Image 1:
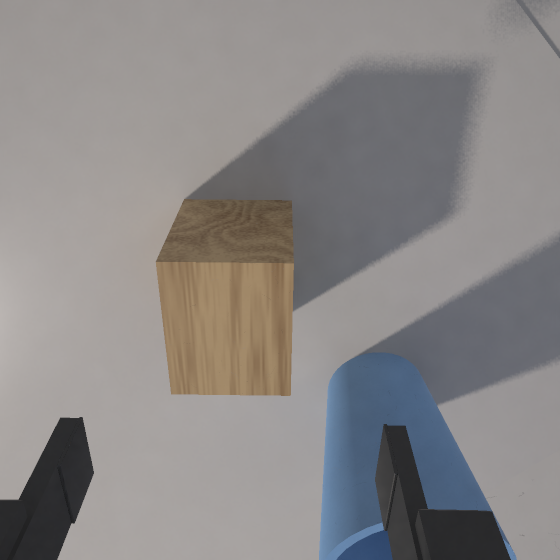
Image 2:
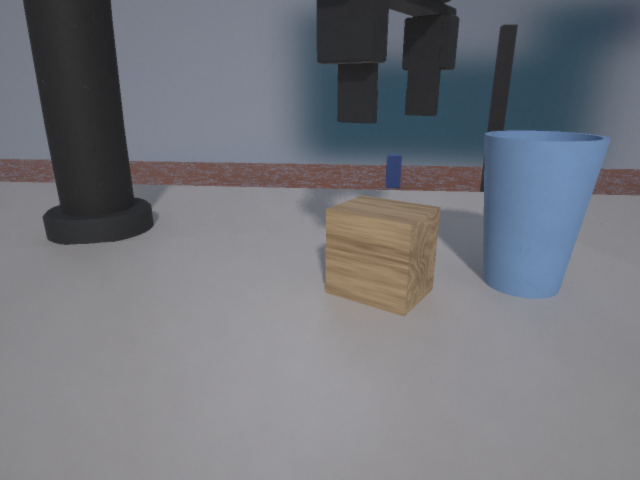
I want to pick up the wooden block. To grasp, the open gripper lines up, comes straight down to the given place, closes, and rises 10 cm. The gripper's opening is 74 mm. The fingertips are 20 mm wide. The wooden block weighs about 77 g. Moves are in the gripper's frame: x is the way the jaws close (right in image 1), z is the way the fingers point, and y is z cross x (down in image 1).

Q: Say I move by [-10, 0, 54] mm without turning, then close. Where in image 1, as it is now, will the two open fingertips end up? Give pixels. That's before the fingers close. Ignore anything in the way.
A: [110, 325] and [326, 330]

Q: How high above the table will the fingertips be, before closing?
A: 52 mm

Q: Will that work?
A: Yes

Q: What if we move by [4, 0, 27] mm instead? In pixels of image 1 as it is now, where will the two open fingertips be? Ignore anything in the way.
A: [132, 376] and [379, 382]
